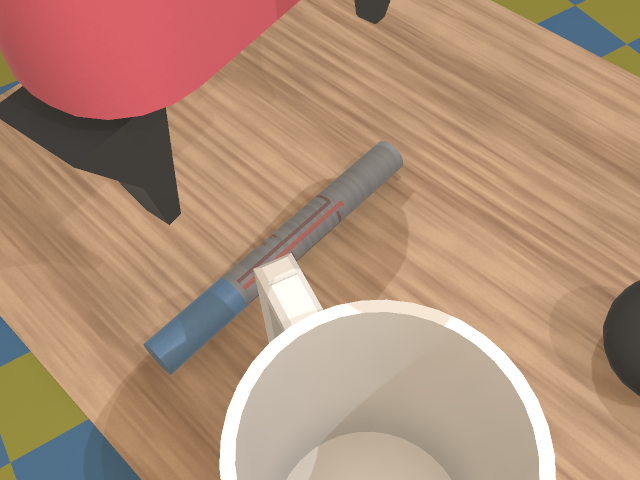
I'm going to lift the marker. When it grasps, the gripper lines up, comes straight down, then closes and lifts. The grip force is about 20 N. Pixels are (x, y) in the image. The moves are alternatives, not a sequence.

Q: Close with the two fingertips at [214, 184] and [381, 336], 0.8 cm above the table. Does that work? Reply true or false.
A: true

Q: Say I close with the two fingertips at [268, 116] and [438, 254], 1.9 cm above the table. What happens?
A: The fingers miss it, and close on air.

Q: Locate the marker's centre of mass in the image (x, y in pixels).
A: [283, 248]

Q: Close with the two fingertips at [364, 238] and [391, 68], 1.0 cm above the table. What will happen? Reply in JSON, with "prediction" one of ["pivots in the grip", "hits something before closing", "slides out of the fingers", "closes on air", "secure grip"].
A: {"prediction": "slides out of the fingers"}

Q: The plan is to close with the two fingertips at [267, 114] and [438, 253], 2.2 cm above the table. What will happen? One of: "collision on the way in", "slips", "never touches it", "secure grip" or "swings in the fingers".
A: never touches it

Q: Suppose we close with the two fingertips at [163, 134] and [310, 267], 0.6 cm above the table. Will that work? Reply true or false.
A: true

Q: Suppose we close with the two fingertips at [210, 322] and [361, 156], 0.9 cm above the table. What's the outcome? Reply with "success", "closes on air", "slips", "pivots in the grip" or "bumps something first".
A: bumps something first

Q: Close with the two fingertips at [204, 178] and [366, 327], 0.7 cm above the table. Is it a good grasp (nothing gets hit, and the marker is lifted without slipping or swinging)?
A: Yes

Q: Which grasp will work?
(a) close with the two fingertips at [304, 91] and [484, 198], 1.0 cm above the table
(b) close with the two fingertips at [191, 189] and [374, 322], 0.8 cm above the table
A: (b)

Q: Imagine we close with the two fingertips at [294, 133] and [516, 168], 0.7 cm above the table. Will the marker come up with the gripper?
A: No.
